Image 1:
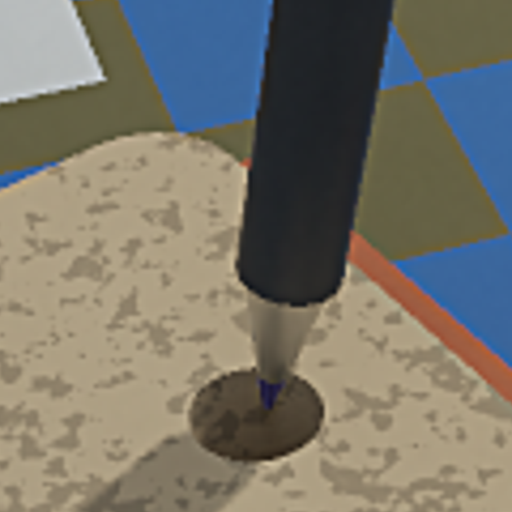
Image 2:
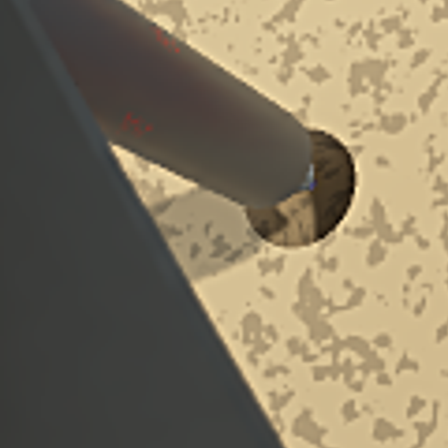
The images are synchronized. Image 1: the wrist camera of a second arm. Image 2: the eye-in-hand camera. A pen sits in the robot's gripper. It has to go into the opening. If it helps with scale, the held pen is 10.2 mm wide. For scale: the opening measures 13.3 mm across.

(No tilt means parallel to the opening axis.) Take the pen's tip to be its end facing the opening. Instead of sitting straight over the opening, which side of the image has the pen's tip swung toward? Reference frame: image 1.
Left

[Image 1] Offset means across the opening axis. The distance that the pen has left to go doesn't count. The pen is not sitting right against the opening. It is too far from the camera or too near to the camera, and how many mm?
Too far from the camera, by 1 mm.

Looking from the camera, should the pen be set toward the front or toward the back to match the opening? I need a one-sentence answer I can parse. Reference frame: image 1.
It should be set toward the front.

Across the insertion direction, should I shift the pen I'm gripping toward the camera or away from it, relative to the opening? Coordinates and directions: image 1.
I should shift it toward the camera.

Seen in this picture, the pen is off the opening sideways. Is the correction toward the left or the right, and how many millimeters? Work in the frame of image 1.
Toward the left, 1 mm
